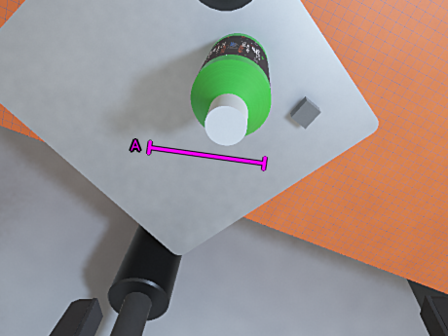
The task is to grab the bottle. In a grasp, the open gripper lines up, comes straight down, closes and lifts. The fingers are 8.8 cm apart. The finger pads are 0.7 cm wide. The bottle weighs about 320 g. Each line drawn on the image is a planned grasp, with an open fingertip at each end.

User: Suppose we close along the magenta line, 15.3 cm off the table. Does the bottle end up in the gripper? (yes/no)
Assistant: no
